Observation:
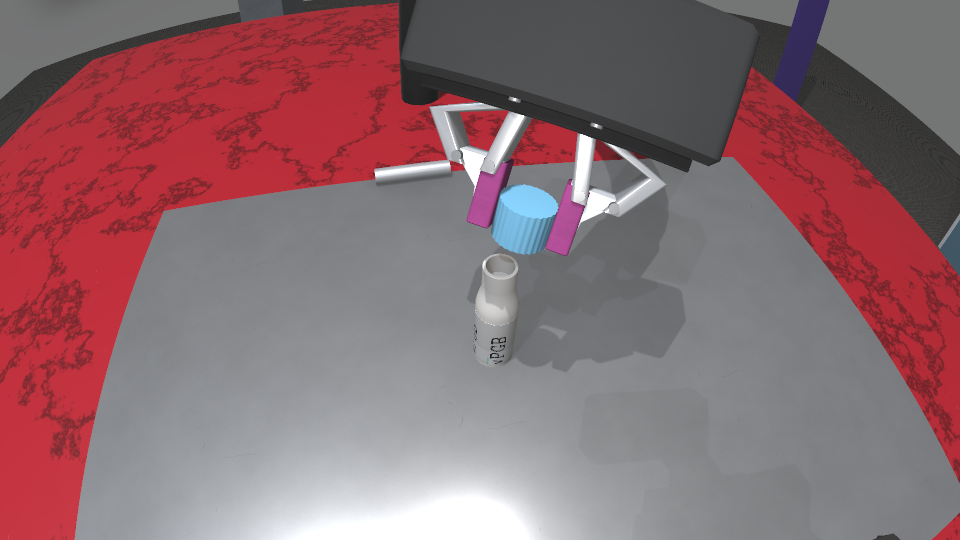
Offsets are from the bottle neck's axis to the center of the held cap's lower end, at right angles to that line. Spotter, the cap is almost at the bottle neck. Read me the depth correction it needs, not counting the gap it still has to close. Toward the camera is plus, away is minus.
-14.6 mm
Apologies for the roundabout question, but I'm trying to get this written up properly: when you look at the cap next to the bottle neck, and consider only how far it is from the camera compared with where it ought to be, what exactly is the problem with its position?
It's too close to the camera
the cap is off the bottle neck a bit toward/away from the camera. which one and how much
toward, 14.6 mm
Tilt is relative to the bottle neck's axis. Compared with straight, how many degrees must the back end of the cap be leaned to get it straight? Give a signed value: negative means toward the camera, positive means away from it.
-6°
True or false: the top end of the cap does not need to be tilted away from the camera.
True
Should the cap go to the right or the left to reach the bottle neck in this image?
The left
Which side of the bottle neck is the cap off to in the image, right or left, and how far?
Right, 7.5 mm
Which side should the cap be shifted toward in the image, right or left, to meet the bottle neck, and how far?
Left, 7.5 mm
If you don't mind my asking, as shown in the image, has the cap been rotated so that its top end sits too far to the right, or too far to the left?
Its top end sits 8° too far to the right.
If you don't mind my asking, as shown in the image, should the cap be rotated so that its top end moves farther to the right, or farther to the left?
Its top end should move 8° farther to the left.
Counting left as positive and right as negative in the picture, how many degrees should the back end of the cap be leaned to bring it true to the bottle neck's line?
8°
